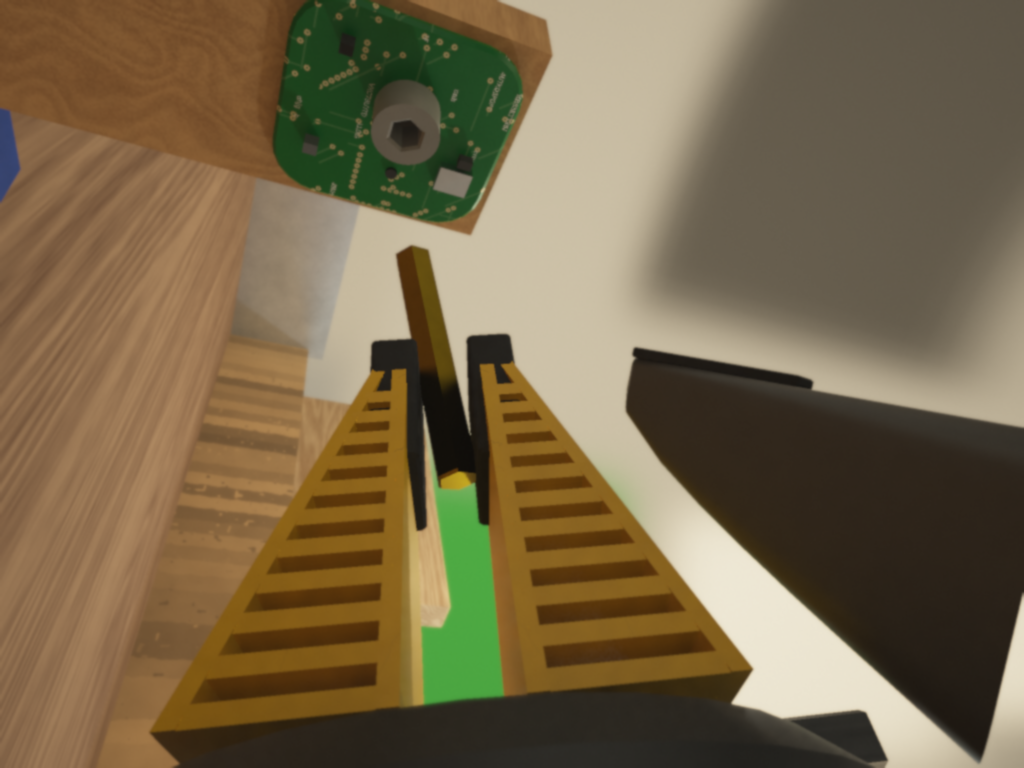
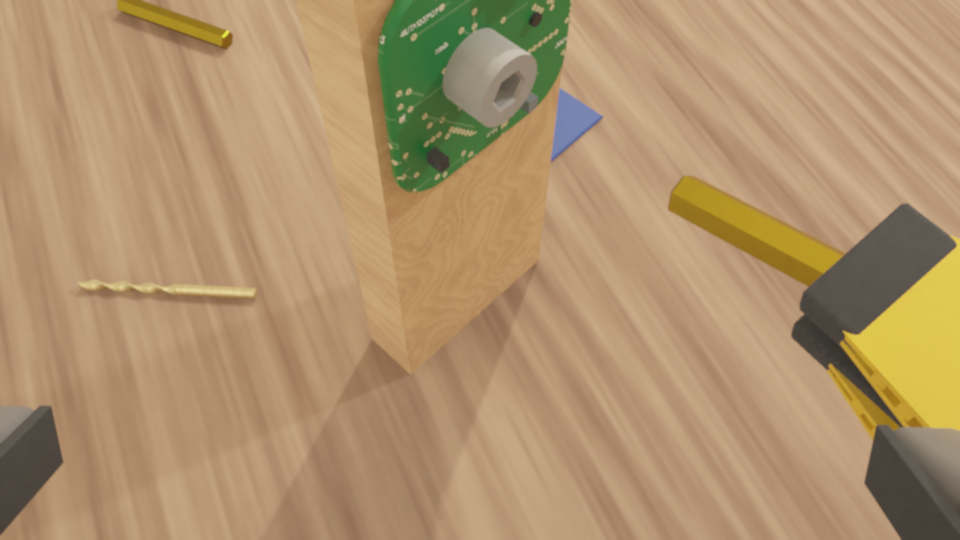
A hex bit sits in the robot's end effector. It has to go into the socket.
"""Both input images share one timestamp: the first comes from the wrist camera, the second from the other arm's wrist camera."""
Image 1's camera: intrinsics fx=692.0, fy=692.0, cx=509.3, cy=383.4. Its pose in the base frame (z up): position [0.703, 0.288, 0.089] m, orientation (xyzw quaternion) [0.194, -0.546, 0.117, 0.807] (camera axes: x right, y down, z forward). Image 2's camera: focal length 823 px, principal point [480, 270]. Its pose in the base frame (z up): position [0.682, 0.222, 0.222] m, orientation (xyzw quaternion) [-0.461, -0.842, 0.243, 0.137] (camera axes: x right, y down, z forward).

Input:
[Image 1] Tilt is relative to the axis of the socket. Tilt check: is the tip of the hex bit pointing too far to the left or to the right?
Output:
left
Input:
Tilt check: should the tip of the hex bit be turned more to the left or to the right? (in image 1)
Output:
right
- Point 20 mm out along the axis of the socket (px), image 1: [402, 190]
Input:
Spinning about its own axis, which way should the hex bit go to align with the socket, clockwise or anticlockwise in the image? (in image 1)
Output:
It should go clockwise.
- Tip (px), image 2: [679, 192]
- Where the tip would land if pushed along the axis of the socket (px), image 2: [513, 77]
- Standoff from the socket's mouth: 38.5 mm
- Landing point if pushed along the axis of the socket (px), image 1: [417, 143]
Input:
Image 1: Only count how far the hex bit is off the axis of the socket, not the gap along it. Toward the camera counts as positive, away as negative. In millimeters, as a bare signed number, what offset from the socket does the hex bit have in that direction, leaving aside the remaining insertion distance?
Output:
-1.6
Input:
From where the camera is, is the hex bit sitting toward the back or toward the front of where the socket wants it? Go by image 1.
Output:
back
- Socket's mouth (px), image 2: [509, 91]
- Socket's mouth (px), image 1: [405, 135]
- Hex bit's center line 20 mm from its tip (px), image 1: [428, 335]
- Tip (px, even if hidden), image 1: [412, 256]
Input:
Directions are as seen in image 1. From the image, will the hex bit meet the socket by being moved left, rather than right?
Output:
Yes
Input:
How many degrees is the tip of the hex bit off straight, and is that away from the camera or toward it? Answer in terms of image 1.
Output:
2.2°, toward the camera
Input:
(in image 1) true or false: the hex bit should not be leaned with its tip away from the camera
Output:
false
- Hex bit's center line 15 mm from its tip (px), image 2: [756, 233]
